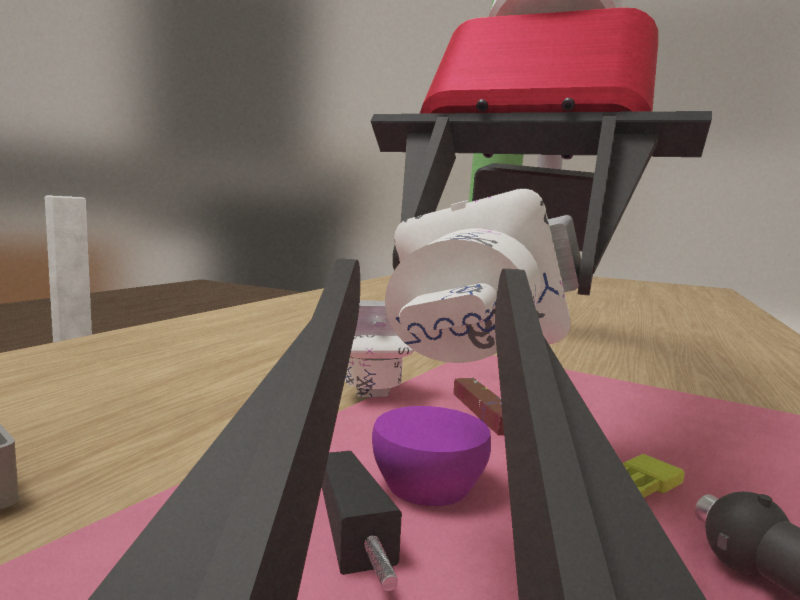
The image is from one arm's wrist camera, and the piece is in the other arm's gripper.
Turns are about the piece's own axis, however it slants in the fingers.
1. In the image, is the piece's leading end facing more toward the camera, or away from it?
Toward
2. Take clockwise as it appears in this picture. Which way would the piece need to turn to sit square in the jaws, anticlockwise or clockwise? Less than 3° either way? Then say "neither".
Clockwise
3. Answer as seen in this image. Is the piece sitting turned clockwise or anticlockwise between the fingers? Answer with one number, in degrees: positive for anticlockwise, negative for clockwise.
17
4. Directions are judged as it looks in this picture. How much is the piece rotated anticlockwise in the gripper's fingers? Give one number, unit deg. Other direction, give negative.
17
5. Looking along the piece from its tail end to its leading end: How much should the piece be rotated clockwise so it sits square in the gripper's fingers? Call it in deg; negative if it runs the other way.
-17
